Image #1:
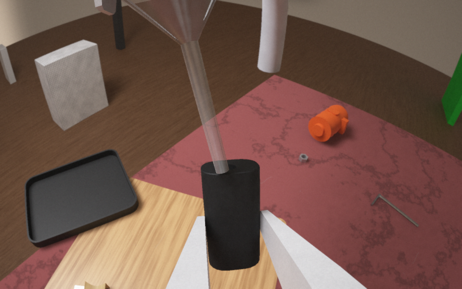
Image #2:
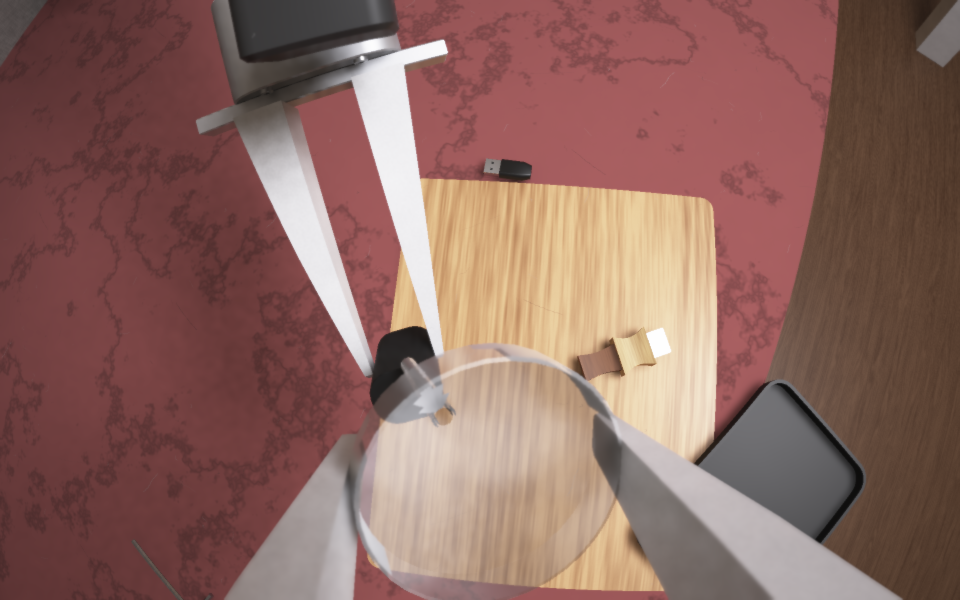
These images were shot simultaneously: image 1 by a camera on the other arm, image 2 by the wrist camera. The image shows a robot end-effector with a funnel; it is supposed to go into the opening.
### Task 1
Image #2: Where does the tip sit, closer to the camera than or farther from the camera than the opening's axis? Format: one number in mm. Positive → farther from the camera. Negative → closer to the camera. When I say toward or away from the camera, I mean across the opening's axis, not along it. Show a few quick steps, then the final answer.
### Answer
Image #2: tip at (408, 365), opening at (410, 389)
Image #1: tip at (222, 171), opening at (225, 167)
Let g be the gap along the axis, d the offset away from image #2's camera, and s the offset to the right in image #2
s ≈ -0.8 mm
In image #2 it looks -8.1 mm out along the axis: 0.38 g + 0.92 d + 0.01 s = -8.1
In image #1 it looks -1.4 mm out along the axis: 0.96 g + 0.29 d + 0.06 s = -1.4
Solving: g = 1.4 mm, d = -9.4 mm
=> -9.4
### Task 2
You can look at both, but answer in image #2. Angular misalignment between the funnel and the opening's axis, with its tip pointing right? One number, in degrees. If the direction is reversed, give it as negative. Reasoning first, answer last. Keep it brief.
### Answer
Tip at (408, 365)
50 mm back along its center line: (444, 418)
If it were straight, that would be at (408, 434)
The difference has a component of 36.7 px right
At about 4.07 px/mm, that's 36.7 / 4.07 = 9.0 mm
Its rear end leans asin(9.0 / 50) = 10° that way, so its tip points left
=> -10
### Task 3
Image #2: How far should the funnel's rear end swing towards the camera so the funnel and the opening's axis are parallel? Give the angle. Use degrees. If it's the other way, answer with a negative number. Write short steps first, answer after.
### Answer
Tip at (408, 365)
50 mm back along its center line: (444, 418)
If it were straight, that would be at (408, 434)
The difference has a component of 14.1 px closer to the camera
At about 3.62 px/mm, that's 14.1 / 3.62 = 3.9 mm
Its rear end leans asin(3.9 / 50) = 4° that way, so its tip points farther from the camera
=> -4
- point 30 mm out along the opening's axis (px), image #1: (221, 94)
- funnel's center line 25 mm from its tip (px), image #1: (205, 107)
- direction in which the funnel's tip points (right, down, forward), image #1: [0.24, 0.94, 0.24]
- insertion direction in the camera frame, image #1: [0.05, 0.98, 0.21]
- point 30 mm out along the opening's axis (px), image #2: (411, 428)
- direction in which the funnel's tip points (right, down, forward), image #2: [-0.28, -0.14, 0.95]
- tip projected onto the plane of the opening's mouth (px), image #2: (408, 363)
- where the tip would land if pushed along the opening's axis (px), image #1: (222, 174)
